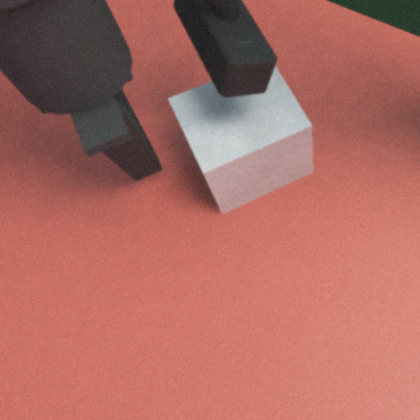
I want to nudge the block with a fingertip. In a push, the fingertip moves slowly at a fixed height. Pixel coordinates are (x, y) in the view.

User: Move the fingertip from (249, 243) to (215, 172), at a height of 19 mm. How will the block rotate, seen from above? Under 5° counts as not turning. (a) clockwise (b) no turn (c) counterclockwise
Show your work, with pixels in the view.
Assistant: In the view, it goes mostly up.
The center of mass is at (245, 138). Projected to the push's height, it's at (247, 145).
The push's line passes left of the center of mass.
Pushing up, left of the center of mass, turns it clockwise.
Answer: a
